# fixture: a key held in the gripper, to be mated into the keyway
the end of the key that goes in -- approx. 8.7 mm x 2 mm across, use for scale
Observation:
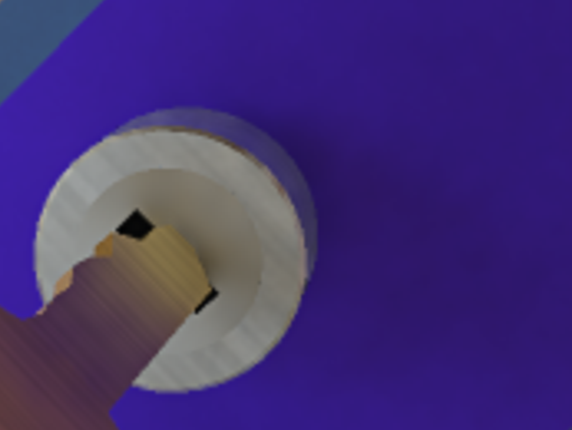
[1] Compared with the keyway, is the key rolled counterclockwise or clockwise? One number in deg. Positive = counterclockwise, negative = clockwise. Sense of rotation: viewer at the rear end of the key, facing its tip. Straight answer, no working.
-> 0

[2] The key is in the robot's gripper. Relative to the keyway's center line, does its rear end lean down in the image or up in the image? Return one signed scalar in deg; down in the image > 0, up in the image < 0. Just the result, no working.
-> 8

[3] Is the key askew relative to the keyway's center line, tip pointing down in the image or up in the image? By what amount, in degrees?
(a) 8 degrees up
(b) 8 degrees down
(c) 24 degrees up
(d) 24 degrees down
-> a

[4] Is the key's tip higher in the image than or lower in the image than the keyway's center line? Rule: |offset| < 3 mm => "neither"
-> neither

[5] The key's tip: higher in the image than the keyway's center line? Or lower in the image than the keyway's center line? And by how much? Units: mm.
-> higher, 1 mm

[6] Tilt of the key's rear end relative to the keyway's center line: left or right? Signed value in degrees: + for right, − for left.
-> -8

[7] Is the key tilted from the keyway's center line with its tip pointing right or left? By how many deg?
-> right, 8 degrees

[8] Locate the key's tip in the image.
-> (173, 244)

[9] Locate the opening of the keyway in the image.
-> (166, 261)

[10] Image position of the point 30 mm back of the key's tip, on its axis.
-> (40, 384)

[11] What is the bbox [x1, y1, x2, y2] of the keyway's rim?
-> [114, 208, 220, 314]

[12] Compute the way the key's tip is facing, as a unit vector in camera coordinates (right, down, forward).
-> [0.41, -0.32, 0.86]

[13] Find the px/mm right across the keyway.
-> 12.9

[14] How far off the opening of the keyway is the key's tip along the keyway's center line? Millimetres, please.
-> Can't tell exactly from nearly end-on: probably 0 to 15 mm. A look from the side would settle it.

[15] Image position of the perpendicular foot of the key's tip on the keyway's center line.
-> (165, 262)
